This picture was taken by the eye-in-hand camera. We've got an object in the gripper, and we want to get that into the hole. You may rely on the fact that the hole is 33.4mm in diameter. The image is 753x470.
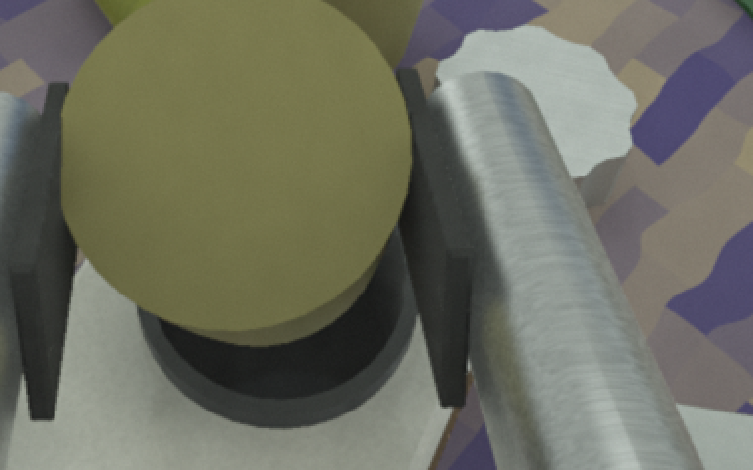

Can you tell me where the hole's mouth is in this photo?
(276, 269)
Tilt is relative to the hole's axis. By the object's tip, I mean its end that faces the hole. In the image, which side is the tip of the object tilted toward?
Right
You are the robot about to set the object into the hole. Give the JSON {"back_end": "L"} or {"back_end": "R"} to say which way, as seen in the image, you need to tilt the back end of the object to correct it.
{"back_end": "R"}
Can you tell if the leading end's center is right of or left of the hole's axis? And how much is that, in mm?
2.4 mm left
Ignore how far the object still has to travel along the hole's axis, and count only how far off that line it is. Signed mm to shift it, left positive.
-2.4 mm
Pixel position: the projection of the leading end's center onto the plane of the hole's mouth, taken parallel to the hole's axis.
(258, 277)
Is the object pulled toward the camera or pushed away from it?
pulled
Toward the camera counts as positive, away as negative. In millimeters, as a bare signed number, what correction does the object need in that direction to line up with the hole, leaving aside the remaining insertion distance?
-1.2
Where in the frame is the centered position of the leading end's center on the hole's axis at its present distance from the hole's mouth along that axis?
(276, 202)
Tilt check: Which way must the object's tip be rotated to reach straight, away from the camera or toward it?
The tip must be rotated 14.4° toward the camera.
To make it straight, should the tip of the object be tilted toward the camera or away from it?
The tip should be tilted 14.4° toward the camera.
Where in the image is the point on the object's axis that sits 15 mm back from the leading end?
(244, 179)
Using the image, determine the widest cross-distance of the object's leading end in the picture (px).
257
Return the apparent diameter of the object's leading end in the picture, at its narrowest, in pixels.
253
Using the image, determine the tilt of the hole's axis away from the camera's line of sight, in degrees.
24.9
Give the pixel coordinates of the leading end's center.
(256, 211)
